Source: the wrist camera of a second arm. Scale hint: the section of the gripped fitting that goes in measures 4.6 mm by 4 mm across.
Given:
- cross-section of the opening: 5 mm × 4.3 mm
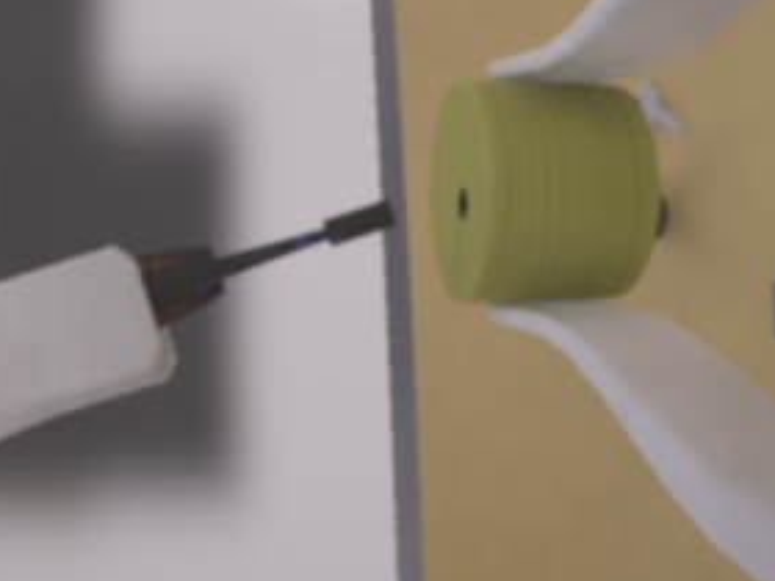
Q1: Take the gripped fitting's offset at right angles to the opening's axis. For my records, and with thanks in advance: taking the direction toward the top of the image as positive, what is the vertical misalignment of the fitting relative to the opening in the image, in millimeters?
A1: -1.2 mm
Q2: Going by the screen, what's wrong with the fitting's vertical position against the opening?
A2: It's low
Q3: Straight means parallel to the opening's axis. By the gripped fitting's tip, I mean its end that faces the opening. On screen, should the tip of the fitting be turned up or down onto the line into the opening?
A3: down
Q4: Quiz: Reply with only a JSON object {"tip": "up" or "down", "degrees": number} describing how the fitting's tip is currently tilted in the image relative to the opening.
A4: {"tip": "up", "degrees": 18}
